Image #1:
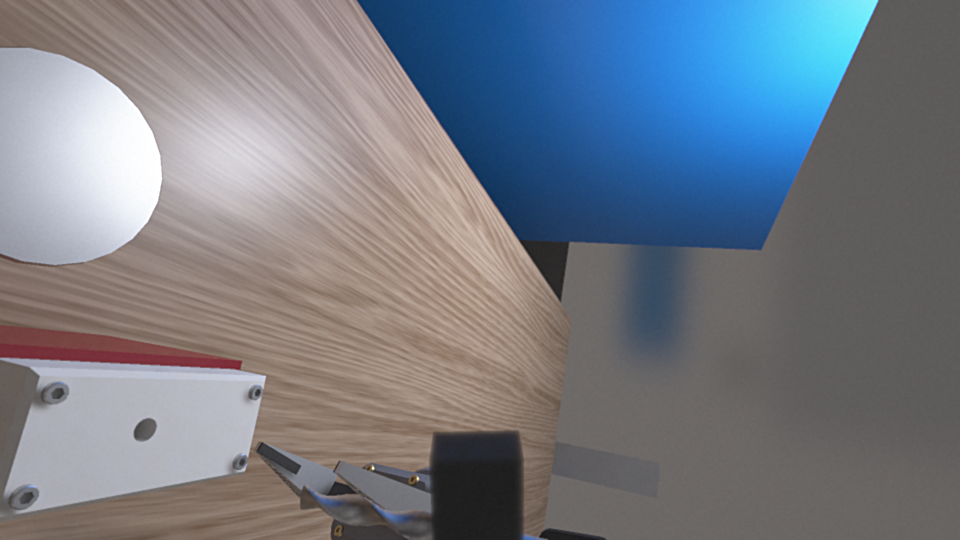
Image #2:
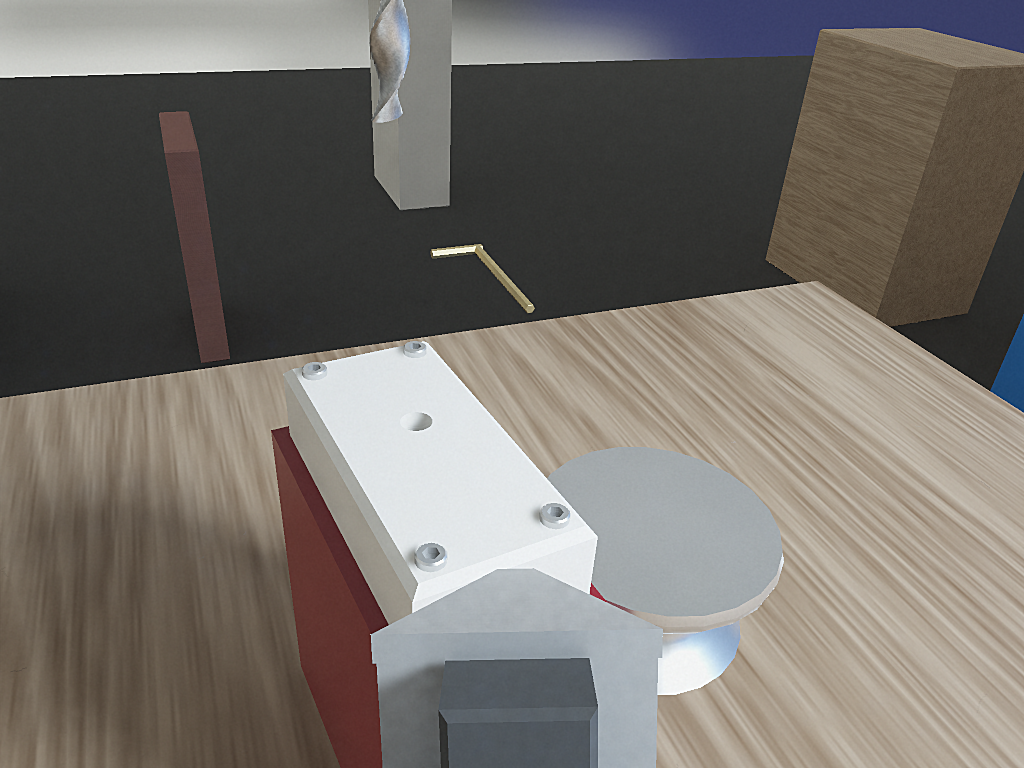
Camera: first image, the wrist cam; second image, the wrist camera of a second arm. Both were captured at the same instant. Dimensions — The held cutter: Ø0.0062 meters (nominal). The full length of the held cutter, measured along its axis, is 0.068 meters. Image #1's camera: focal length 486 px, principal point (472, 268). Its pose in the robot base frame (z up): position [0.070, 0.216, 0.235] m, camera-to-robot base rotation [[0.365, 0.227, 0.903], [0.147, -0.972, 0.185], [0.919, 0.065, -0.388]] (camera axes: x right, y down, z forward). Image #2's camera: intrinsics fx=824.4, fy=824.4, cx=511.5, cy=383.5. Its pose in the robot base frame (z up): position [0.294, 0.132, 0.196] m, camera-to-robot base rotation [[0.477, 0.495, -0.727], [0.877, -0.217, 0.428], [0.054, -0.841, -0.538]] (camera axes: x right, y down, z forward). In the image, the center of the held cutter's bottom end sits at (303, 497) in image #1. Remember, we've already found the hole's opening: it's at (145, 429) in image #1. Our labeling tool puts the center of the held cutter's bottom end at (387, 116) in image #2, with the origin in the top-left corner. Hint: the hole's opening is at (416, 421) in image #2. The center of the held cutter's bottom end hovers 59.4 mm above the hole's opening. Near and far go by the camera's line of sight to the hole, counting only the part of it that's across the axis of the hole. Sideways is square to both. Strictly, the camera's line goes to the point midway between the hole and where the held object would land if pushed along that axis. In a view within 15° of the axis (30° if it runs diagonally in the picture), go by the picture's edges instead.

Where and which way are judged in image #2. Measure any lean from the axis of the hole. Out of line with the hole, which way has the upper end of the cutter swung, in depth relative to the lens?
Toward the lens
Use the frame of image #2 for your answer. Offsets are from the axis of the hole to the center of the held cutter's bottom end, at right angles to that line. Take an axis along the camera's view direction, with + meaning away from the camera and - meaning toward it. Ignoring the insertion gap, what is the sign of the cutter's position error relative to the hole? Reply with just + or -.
+
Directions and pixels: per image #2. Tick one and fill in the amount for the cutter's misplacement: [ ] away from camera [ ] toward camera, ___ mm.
Away from camera, 1.1 mm
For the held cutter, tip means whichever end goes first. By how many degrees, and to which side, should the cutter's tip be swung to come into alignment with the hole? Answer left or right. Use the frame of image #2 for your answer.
4 degrees, right
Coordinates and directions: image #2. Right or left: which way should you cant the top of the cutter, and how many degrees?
Left, 4 degrees
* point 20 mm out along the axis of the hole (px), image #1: (195, 444)
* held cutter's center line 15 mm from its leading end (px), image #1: (365, 512)
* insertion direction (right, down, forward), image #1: [-0.92, -0.06, 0.39]
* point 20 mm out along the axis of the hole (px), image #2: (415, 333)
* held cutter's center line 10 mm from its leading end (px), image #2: (389, 55)
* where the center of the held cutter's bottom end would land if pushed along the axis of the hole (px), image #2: (395, 418)
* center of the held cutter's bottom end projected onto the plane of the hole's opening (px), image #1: (132, 443)
